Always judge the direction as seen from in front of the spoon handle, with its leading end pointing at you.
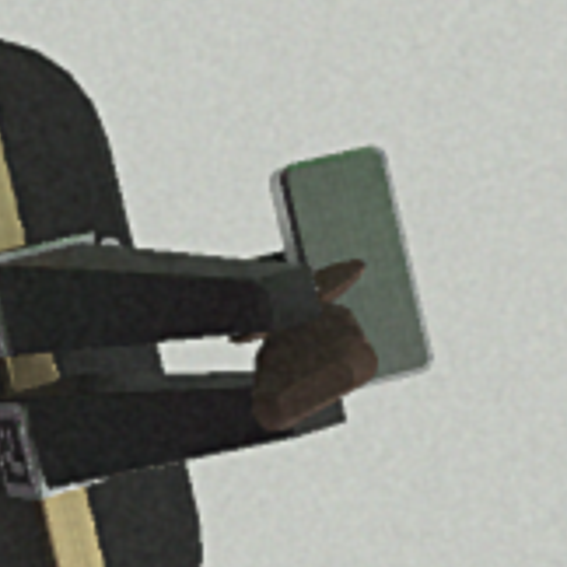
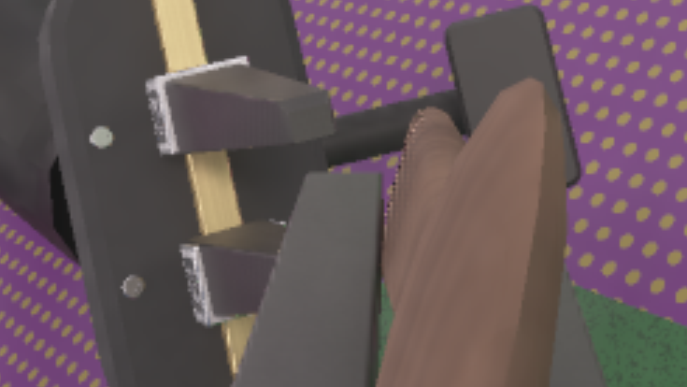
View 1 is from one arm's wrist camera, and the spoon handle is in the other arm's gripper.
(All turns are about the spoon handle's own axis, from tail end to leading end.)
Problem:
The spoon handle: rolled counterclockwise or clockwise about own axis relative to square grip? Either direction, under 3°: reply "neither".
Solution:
counterclockwise
